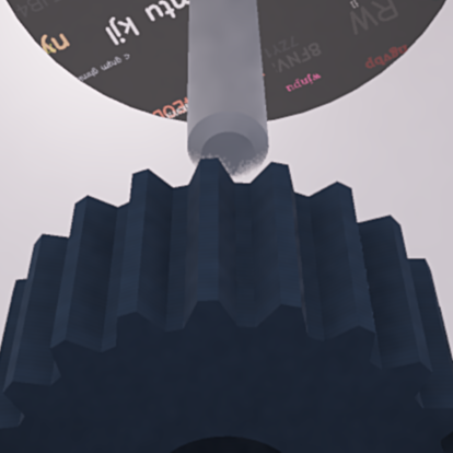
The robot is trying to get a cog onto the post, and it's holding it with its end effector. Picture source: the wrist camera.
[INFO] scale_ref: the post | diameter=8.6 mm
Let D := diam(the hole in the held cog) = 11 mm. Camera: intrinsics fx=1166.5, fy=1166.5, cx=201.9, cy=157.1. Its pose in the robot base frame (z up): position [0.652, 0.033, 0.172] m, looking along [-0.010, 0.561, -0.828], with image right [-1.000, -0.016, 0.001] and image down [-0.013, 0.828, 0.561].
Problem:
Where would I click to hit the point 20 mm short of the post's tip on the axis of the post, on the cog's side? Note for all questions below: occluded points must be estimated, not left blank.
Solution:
(232, 279)

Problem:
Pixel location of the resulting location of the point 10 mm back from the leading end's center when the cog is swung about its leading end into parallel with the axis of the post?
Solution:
(226, 424)

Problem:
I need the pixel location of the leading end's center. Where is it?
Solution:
(224, 335)

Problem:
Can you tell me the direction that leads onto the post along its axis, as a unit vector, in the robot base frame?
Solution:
[0.00, 0.00, -1.00]

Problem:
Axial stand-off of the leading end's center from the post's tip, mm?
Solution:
27.5 mm

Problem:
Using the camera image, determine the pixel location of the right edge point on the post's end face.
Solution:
(255, 153)

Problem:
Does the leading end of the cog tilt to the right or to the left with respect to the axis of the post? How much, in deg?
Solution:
Right, 0.6°

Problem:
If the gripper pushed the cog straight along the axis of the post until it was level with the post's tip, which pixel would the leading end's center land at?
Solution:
(220, 152)

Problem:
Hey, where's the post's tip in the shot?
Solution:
(228, 154)

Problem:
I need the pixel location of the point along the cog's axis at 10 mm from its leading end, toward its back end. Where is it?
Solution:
(225, 424)

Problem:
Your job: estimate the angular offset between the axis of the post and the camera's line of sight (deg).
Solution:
34.0°

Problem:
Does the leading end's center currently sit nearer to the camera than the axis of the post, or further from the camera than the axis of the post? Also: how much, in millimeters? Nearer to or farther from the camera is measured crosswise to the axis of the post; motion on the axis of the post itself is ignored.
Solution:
Nearer, 0.3 mm

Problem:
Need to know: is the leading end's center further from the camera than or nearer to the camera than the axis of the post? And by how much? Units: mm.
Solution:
Nearer, 0.3 mm

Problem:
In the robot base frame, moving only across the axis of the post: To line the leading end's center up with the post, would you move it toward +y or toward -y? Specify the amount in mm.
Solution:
+y, 0.2 mm

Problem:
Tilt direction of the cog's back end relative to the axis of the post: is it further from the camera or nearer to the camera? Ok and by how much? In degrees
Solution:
0.0°

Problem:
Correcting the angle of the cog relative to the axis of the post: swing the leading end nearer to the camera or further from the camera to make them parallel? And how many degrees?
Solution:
0.0°

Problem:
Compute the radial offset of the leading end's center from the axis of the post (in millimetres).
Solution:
0.9 mm
